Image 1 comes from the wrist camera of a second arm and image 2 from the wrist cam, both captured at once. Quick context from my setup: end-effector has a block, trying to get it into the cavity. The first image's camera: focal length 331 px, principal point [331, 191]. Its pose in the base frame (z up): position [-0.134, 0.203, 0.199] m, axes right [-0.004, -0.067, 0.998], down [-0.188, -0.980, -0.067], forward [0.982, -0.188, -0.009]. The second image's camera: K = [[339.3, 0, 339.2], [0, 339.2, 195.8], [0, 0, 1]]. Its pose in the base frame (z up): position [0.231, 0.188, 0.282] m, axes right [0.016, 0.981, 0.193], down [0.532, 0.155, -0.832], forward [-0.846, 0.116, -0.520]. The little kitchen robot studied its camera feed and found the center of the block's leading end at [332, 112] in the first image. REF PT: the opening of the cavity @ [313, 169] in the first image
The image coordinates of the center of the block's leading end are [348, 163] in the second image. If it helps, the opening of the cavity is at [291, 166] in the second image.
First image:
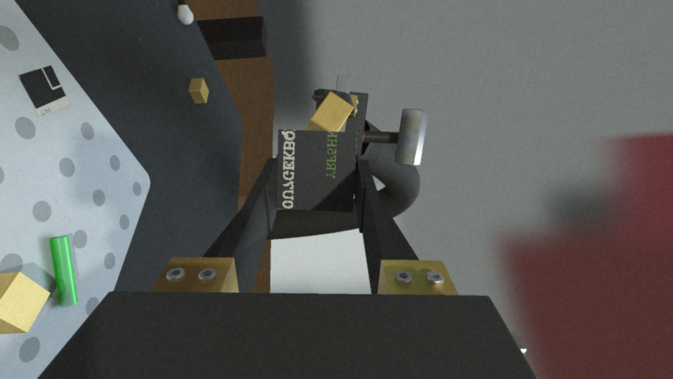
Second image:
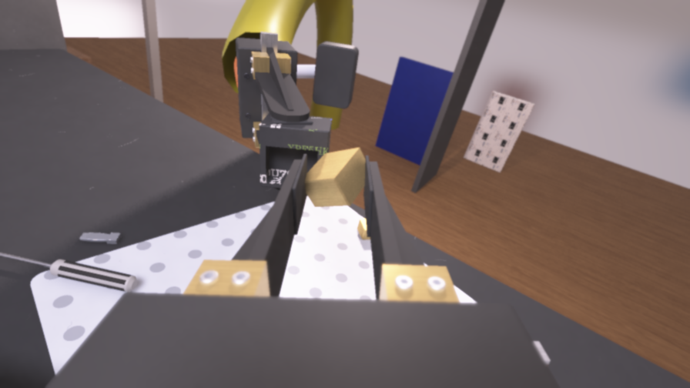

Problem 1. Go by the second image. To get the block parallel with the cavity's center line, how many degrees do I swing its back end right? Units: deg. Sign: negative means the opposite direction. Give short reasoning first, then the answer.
Leading end at [348, 163]
20 mm back along its center line: [331, 185]
If it were straight, that would be at [348, 178]
The difference has a component of 15.2 px left
At about 1.97 px/mm, that's 15.2 / 1.97 = 7.7 mm
Its back end leans asin(7.7 / 20) = 23° that way, so its leading end points right
So: +23
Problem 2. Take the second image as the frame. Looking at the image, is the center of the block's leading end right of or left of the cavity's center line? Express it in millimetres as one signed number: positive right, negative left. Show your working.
Leading end at [348, 163], cavity at [291, 166]
Gap along the axis ≈ 8.2 mm
Pushed straight in, it lands at [348, 157]
Its miss has a component of 54.5 px right
Scale that way ≈ 1.74 px/mm
Offset = 54.5 / 1.74 = 31.3 mm
So: +31.3
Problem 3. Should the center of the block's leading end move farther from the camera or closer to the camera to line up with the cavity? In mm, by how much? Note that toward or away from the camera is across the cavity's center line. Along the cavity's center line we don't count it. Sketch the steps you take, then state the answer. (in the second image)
Leading end at [348, 163], cavity at [291, 166]
Gap along the axis ≈ 8.2 mm
Pushed straight in, it lands at [348, 157]
Its miss has a component of 21.0 px closer to the camera
Scale that way ≈ 1.6 px/mm
Offset = 21.0 / 1.6 = 13.1 mm
So: 13.1 mm farther
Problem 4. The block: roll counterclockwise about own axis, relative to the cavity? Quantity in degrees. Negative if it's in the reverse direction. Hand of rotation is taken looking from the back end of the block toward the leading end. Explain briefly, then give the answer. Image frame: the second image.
Across its leading end, its midline runs from [342, 151] to [354, 174]
Matched to the cavity, that would run from [349, 151] to [348, 173]
So it's rolled about 30° counterclockwise
So: +30
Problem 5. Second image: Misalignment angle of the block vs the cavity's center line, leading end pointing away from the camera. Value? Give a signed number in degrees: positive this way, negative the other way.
-23
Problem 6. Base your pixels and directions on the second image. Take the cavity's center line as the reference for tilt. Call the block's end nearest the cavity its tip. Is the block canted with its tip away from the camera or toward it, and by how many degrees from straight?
Tip toward the camera, 23°
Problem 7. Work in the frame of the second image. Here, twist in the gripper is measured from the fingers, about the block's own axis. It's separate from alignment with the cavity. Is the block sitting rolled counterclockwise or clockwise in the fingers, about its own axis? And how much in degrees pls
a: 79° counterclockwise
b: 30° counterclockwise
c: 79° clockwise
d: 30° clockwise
b
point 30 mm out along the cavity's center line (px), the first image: [319, 166]
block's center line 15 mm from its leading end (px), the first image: [326, 124]
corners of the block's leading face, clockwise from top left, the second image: [327, 153], [359, 148], [371, 172], [339, 176]
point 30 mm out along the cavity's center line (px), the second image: [282, 190]
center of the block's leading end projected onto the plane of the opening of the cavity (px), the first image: [332, 111]
